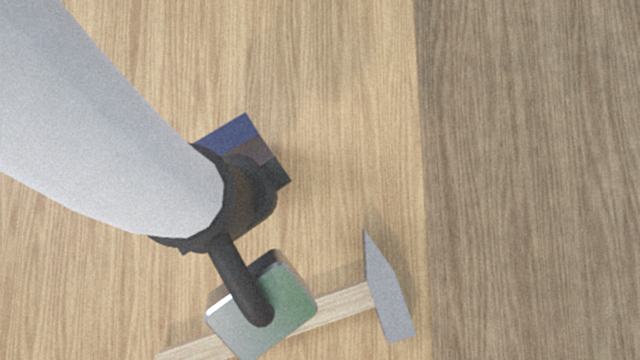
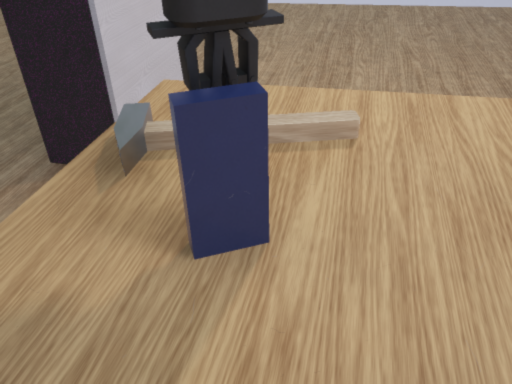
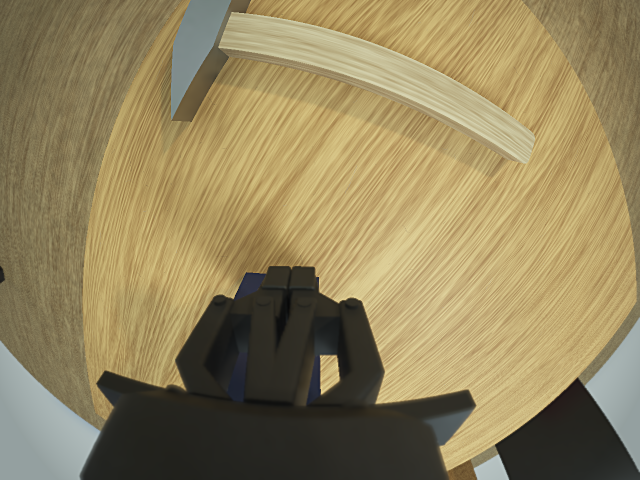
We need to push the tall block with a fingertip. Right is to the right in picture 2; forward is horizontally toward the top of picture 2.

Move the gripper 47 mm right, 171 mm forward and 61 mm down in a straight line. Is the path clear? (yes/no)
yes
